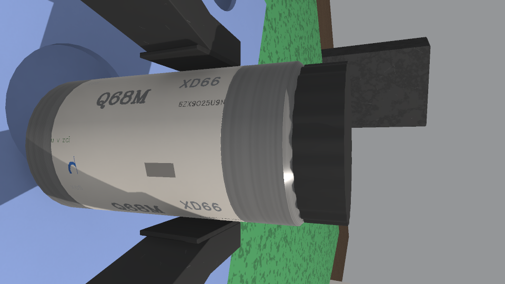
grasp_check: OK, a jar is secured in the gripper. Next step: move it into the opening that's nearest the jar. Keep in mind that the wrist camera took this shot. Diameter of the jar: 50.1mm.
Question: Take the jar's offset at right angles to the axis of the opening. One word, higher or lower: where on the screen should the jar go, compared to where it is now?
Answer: higher
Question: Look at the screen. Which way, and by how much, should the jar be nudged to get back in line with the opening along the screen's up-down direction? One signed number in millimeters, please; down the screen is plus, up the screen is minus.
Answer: -12 mm
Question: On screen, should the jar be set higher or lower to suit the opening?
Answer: higher
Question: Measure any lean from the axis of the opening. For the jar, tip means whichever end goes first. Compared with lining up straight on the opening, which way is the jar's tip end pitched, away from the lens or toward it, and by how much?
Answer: Toward the lens, 4°
